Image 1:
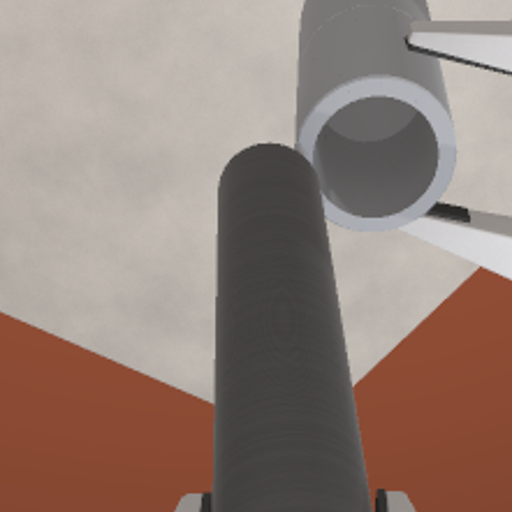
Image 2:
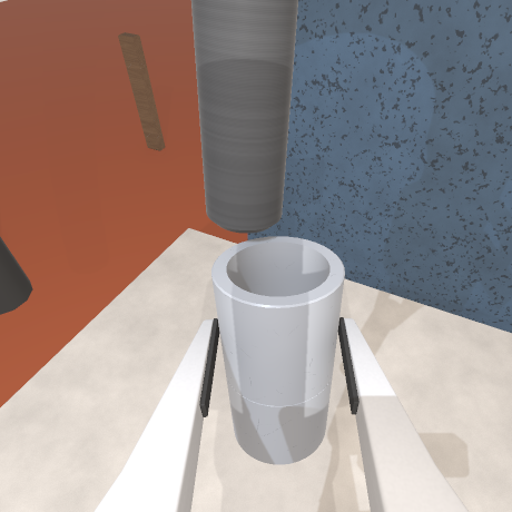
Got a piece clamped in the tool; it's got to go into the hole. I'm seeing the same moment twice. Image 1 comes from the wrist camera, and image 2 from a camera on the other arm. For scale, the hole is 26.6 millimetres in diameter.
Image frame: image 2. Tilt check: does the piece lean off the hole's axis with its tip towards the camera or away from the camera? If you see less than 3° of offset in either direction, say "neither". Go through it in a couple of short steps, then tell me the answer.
If it were straight, the piece would be seen about 66° from end-on
It's seen about 62° from end-on
Its back end leans 66 - 62 = 4° towards the camera, so its tip points away from the camera
Final answer: away

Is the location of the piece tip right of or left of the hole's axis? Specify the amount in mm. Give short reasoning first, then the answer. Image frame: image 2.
Tip at (244, 217), hole at (278, 266)
Gap along the axis ≈ 3.9 mm
Pushed straight in, it lands at (245, 230)
Its miss has a component of 31.3 px left
Scale that way ≈ 3.62 px/mm
Offset = 31.3 / 3.62 = 8.6 mm
Final answer: 8.6 mm left

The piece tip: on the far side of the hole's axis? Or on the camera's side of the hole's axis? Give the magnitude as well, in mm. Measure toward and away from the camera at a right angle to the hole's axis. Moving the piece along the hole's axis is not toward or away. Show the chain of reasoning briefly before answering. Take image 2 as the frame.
Image 2: tip at (244, 217), hole at (278, 266)
Image 1: tip at (269, 190), hole at (375, 160)
Let g be the gap along the axis, d the offset away from image 2's camera, and s the offset to the right in image 2
s ≈ -8.7 mm
In image 2 it looks 14.0 mm out along the axis: 0.86 g + 0.52 d + 0.03 s = 14.0
In image 1 it looks -22.8 mm across the axis (right is positive): -0.95 d + 0.32 s = -22.8
Solving: g = 3.8 mm, d = 21.1 mm
Final answer: 21.1 mm to the far side

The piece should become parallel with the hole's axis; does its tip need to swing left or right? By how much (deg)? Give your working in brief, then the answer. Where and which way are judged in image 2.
Tip at (244, 217)
30 mm back along its center line: (244, 100)
If it were straight, that would be at (236, 98)
The difference has a component of 9.0 px right
At about 4.24 px/mm, that's 9.0 / 4.24 = 2.1 mm
Its back end leans asin(2.1 / 30) = 4° that way, so its tip points left
Final answer: 4° right
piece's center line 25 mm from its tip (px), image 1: (273, 252)
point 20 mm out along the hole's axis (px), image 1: (379, 213)
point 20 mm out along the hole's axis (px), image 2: (277, 188)
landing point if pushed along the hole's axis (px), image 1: (270, 180)
